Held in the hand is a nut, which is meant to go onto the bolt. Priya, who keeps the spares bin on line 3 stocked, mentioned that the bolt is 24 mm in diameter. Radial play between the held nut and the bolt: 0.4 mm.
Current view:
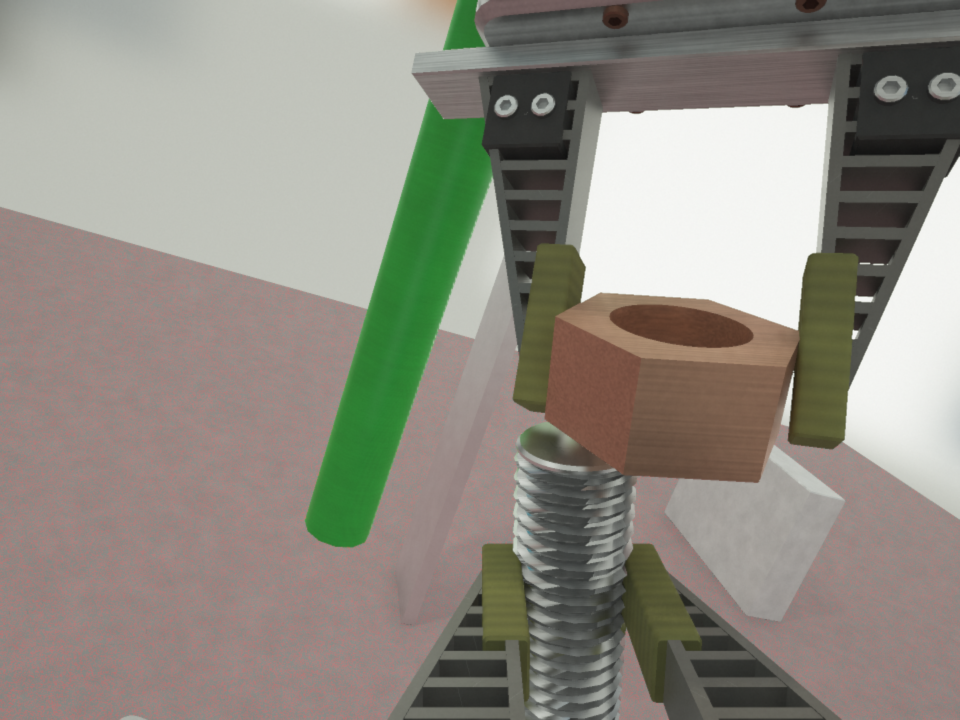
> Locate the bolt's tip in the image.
[576, 441]
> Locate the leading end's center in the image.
[661, 427]
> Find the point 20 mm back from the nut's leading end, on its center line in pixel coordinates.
[679, 326]
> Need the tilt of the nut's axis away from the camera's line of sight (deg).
65.8°
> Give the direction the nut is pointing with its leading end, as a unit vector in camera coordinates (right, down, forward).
[-0.06, 0.93, 0.35]
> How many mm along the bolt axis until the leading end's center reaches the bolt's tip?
3.4 mm
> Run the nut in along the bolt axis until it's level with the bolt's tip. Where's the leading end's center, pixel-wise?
[660, 444]
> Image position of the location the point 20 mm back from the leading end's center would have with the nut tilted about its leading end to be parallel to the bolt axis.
[670, 324]
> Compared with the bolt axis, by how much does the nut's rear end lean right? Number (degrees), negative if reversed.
4.3
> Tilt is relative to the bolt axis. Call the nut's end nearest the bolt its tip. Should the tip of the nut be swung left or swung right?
It should be swung right.
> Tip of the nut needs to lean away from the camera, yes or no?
No
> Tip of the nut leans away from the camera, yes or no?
Yes
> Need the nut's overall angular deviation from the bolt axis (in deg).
5.0°
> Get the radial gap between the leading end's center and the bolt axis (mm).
15.7 mm
